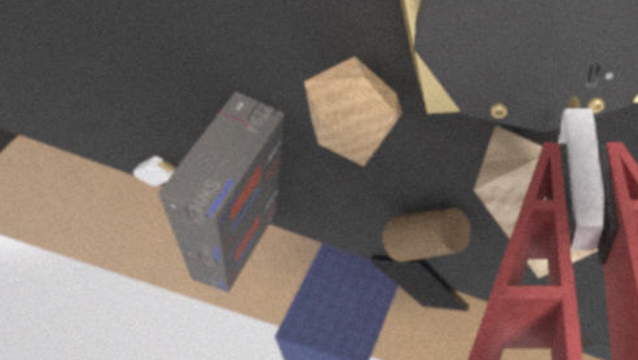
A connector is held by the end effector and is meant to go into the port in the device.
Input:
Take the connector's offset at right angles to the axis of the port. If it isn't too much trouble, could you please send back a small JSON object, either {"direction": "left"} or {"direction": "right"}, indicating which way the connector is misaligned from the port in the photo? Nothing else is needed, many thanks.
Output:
{"direction": "left"}
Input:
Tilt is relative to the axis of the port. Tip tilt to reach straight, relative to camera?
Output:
2° toward the camera.
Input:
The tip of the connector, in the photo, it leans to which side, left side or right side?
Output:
right
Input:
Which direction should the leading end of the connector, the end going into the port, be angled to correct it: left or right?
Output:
left
